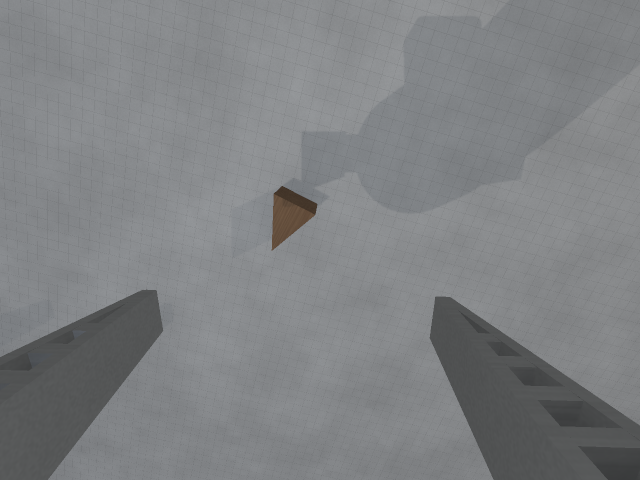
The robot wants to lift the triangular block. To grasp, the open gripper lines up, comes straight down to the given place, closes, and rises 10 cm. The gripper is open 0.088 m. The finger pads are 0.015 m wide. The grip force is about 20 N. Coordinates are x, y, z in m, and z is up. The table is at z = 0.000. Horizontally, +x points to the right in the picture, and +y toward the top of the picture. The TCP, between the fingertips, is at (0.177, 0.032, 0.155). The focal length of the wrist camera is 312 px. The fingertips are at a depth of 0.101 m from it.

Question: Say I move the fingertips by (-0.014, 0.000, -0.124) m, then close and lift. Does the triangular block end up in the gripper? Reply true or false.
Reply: true
